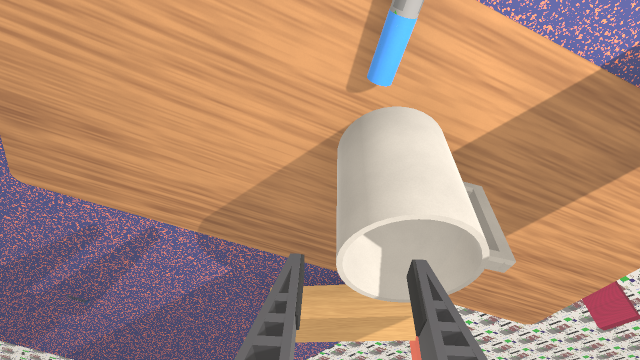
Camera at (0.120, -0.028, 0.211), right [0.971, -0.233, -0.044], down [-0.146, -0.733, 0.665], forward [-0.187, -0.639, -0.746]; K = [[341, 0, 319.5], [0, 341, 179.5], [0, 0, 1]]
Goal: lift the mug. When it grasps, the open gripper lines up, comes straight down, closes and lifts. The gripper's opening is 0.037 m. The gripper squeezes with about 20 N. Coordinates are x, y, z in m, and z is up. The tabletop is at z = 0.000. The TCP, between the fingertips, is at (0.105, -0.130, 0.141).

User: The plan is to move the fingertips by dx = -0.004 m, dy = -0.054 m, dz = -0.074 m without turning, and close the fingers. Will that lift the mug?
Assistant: Yes.

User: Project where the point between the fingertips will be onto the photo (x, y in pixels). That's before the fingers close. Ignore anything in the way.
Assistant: (359, 214)

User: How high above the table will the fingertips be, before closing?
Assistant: 0.067 m
